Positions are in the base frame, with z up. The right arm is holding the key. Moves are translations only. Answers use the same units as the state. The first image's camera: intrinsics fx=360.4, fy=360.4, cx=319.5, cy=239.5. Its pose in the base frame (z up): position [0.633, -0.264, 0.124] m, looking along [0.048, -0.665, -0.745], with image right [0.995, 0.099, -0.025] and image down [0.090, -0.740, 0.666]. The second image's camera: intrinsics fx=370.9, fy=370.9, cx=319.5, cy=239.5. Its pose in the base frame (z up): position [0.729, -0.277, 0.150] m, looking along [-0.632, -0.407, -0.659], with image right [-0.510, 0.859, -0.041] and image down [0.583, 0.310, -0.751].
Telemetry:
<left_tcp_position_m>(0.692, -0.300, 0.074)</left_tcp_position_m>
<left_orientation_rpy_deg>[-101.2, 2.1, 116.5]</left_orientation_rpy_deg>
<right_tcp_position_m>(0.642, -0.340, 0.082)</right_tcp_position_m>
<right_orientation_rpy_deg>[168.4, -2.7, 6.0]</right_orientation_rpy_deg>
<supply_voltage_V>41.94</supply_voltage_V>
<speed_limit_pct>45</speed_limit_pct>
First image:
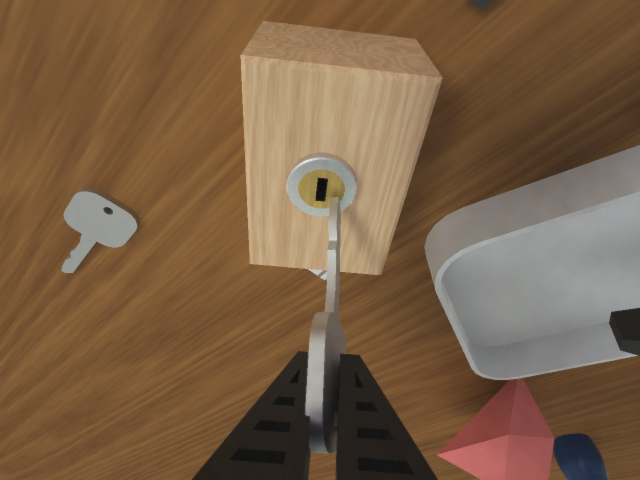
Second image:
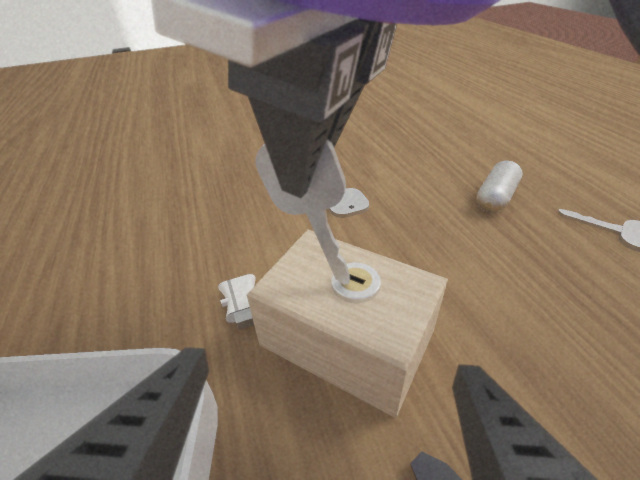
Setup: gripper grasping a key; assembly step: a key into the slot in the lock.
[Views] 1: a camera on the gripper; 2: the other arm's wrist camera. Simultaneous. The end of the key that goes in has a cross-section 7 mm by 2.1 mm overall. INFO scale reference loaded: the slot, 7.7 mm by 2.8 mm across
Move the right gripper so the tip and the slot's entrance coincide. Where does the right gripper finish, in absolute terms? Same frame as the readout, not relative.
(0.638, -0.338, 0.081)
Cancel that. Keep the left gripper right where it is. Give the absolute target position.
(0.692, -0.300, 0.074)
